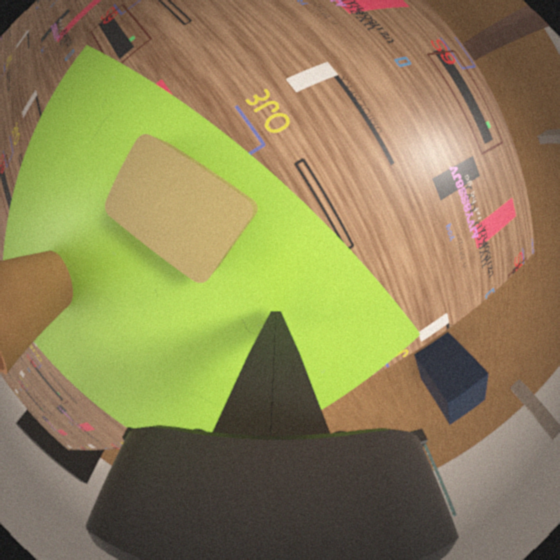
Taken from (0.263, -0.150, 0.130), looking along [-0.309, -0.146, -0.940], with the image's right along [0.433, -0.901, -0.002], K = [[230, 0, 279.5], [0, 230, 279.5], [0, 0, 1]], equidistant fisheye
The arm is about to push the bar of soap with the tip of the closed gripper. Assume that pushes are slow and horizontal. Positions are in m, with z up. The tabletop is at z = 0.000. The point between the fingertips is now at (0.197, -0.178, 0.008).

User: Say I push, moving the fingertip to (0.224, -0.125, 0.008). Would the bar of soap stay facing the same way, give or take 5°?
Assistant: Yes
